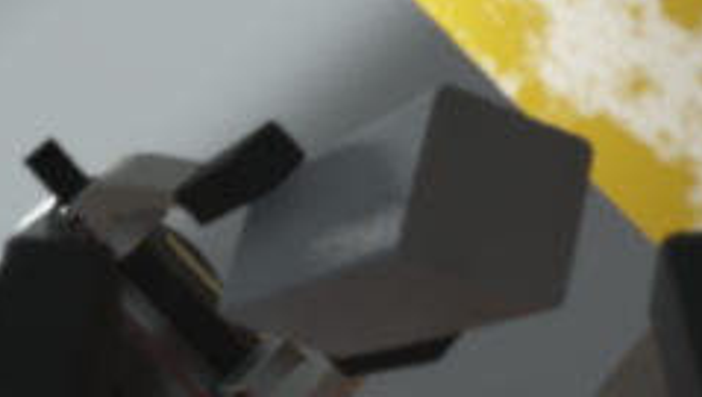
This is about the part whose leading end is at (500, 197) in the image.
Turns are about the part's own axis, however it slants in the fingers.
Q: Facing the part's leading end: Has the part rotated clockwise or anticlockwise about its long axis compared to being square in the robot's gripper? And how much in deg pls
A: anticlockwise, 27 deg
